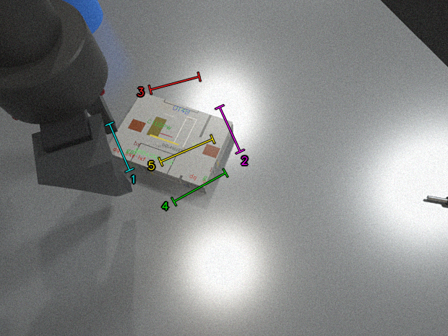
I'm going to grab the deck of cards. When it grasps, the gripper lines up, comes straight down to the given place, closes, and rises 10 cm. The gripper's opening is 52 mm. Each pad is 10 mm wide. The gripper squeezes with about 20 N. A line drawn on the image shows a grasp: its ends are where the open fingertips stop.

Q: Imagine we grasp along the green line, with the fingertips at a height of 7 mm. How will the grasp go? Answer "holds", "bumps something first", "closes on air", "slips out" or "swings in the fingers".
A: slips out
